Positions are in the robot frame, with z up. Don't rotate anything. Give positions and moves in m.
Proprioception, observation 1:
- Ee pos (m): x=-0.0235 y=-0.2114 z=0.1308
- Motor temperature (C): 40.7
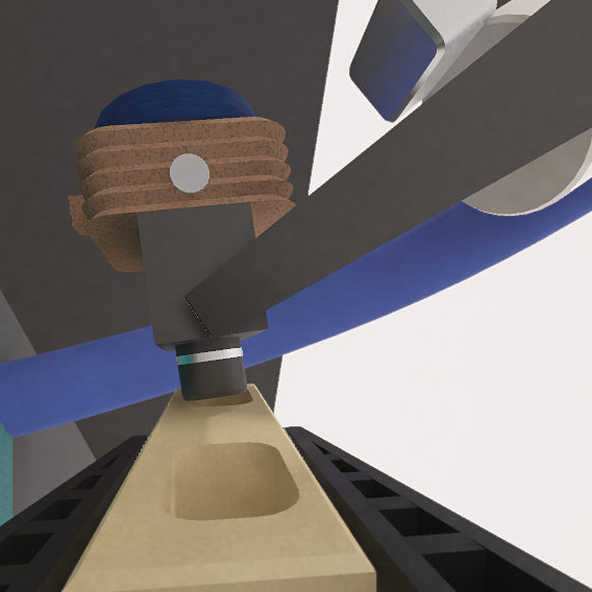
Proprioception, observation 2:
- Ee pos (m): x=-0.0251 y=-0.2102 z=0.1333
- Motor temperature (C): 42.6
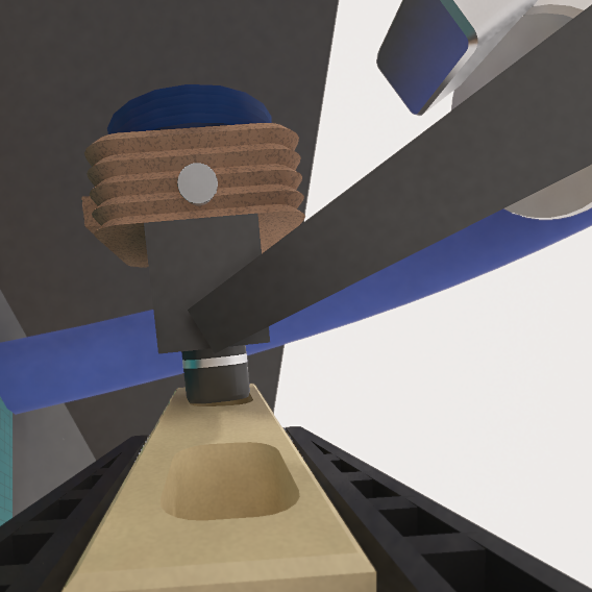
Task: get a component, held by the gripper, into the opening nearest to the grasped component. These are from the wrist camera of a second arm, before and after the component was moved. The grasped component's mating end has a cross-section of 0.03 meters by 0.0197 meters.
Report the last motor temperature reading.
42.6 C
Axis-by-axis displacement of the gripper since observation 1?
x=-0.0016 y=0.0012 z=0.0025
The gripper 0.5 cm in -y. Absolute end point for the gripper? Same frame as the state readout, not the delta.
x=-0.0251 y=-0.2152 z=0.1333
